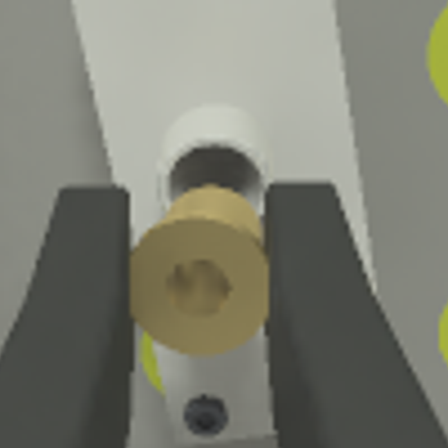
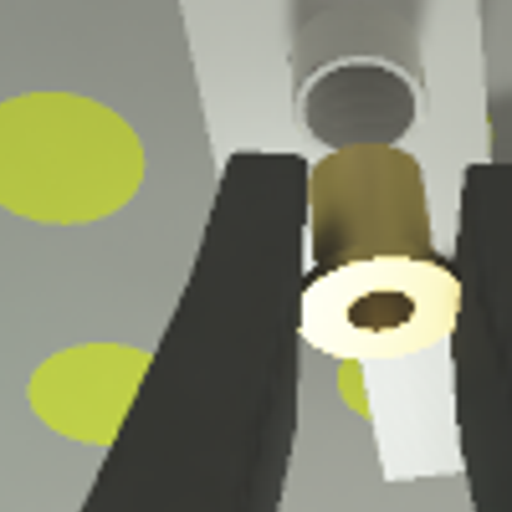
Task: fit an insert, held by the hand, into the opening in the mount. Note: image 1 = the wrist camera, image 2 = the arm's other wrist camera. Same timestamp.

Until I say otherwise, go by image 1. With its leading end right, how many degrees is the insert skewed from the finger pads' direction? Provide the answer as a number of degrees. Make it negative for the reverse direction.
6

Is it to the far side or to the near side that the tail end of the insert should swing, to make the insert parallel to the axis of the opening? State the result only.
far side

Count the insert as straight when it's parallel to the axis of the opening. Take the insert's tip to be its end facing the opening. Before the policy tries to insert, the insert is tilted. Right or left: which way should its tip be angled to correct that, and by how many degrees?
Left, 4 degrees

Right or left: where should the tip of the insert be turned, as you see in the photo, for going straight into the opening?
left

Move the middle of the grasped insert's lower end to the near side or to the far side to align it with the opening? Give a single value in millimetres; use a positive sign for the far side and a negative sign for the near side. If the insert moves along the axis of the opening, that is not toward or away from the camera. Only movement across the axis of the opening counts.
0
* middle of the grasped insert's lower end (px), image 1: [212, 234]
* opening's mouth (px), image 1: [215, 187]
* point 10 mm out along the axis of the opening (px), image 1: [213, 225]
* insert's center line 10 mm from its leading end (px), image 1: [204, 265]
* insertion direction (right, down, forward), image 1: [0.02, -0.44, 0.90]
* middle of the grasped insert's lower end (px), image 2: [364, 182]
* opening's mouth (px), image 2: [359, 109]
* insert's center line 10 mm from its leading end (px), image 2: [374, 257]
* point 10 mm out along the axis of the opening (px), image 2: [363, 167]
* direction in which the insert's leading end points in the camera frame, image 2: [-0.11, -0.73, 0.67]
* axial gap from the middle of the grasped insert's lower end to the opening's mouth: 12 mm
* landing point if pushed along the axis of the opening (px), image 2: [360, 109]
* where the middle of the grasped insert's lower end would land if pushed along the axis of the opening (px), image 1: [214, 187]

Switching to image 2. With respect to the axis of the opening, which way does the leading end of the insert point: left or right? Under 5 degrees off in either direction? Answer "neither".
neither
